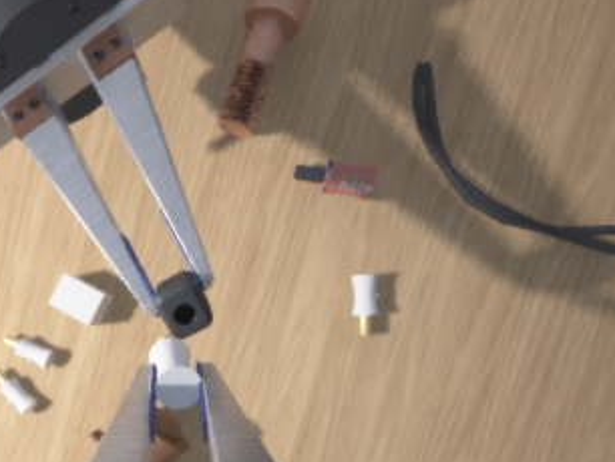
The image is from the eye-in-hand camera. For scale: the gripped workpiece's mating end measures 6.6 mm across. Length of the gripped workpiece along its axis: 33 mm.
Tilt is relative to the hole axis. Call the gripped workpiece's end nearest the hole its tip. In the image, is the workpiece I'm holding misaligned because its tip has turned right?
No
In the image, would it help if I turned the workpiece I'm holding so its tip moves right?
Yes
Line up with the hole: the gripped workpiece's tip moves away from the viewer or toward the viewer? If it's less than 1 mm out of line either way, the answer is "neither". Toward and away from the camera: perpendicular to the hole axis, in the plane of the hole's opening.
toward
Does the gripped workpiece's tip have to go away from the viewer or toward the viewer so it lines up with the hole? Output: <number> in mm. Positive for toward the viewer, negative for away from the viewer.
9.8
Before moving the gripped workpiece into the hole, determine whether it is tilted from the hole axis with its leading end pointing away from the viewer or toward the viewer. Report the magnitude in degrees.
1 deg away
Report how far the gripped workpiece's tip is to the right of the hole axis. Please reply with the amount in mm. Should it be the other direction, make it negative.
-6.6
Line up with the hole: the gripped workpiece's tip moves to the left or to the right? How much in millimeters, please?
6.6 mm right
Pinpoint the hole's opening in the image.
(184, 314)
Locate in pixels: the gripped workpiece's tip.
(166, 343)
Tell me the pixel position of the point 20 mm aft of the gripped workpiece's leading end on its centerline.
(173, 368)
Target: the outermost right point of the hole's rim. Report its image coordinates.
(196, 314)
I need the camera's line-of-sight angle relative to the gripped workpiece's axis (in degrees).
23
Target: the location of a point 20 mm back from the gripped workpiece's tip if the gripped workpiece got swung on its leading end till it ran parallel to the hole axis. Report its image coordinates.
(166, 368)
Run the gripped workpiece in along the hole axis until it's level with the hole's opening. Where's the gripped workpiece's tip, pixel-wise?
(166, 342)
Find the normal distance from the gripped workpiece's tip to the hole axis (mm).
11.8
